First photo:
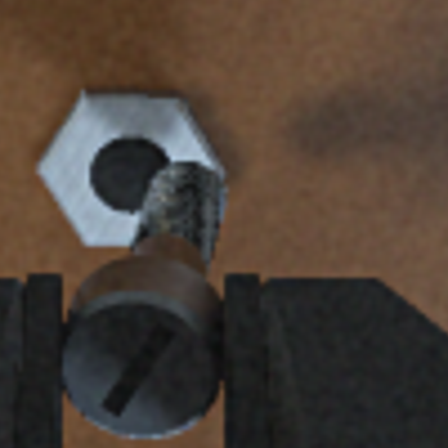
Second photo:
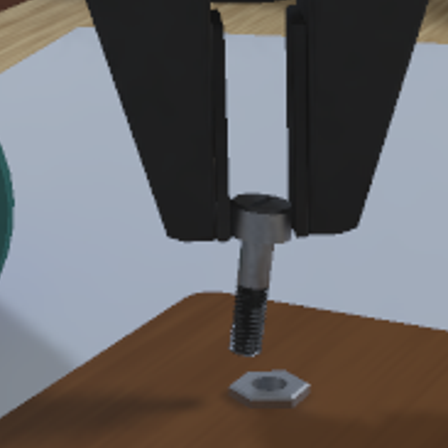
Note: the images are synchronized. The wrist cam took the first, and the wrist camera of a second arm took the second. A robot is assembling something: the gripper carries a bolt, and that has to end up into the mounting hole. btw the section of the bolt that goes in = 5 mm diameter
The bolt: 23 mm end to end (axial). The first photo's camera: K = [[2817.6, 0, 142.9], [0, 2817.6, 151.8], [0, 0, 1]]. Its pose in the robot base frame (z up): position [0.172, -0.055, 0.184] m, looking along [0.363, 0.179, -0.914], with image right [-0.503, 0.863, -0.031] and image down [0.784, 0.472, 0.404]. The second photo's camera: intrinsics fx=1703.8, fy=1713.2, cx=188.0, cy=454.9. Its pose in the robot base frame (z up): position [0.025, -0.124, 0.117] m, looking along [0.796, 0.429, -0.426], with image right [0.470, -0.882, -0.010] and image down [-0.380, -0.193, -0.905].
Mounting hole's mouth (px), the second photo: (269, 383)
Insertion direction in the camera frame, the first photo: [0.03, -0.40, 0.91]
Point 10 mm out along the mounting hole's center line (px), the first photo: (125, 241)
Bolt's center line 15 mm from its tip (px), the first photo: (156, 304)
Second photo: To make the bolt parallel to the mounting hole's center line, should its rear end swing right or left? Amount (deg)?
6° left
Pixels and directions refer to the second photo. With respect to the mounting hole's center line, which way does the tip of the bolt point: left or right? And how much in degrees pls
6° left
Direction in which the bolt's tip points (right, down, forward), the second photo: [-0.10, 0.91, 0.40]
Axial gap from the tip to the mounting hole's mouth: 6 mm
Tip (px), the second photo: (245, 351)
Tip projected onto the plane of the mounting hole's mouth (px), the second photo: (244, 388)
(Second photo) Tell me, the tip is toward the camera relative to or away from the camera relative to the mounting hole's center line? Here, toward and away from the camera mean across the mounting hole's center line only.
Toward
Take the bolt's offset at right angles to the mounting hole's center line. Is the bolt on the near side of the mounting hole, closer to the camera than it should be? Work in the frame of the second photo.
Yes
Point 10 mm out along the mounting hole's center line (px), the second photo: (269, 321)
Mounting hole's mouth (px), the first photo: (131, 175)
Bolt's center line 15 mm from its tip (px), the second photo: (256, 254)
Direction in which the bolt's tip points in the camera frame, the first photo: [0.14, -0.42, 0.90]
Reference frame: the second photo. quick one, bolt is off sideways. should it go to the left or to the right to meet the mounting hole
to the right
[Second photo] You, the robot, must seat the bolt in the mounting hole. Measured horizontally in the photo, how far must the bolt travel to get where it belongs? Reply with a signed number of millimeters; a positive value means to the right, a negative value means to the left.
+4 mm
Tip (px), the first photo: (188, 193)
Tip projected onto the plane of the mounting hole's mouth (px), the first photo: (189, 155)
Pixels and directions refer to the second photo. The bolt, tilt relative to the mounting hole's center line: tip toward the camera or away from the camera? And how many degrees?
1° toward
